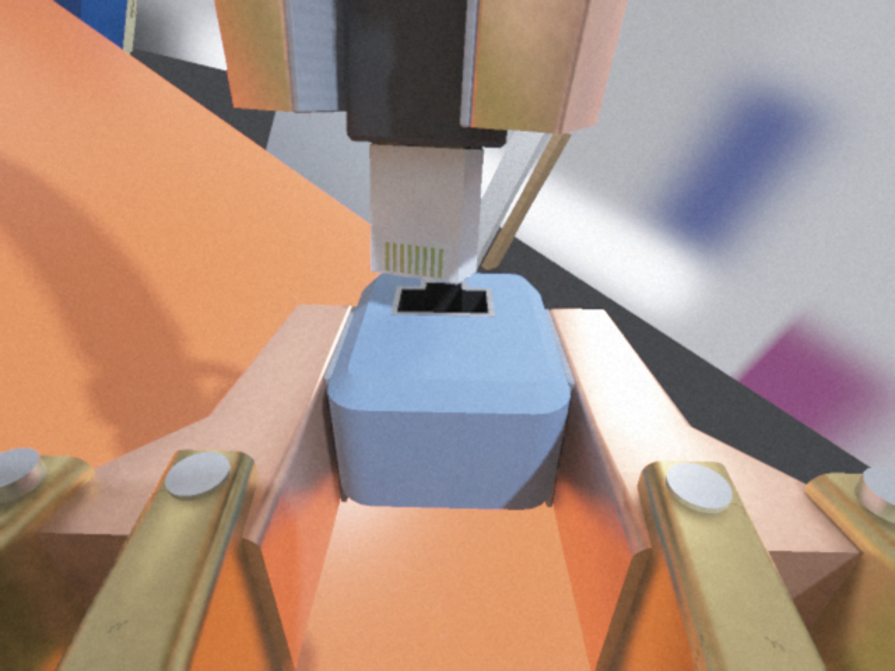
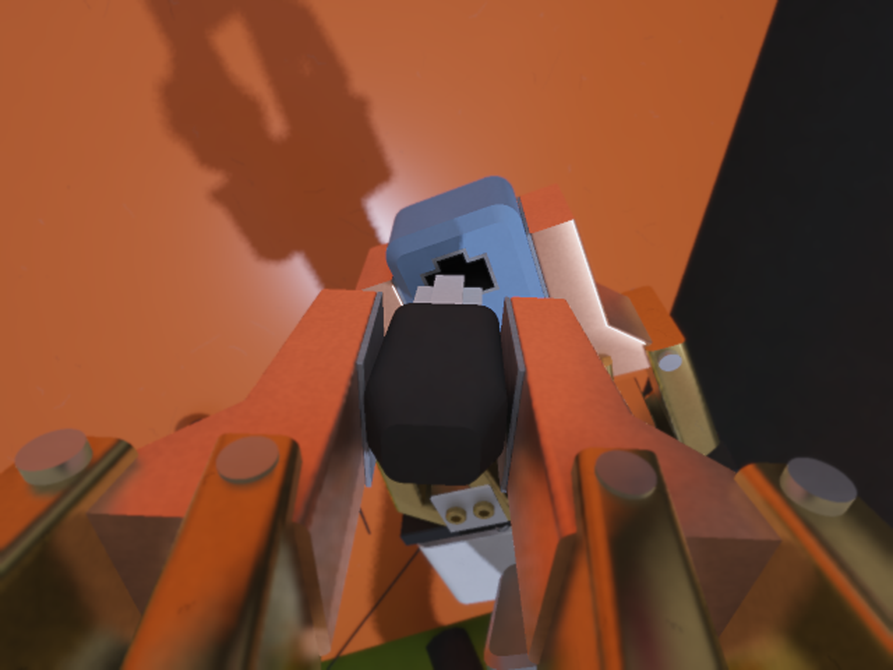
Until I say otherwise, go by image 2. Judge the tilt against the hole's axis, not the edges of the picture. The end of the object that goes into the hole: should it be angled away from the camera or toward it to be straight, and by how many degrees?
Toward the camera, 11°

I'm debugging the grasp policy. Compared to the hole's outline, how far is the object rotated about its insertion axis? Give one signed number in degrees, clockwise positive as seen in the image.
21°

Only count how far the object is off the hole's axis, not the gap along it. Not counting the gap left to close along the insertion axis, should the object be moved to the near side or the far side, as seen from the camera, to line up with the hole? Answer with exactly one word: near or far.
near

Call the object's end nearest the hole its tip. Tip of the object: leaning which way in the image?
Right

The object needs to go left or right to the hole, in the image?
Right

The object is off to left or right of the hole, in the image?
Left
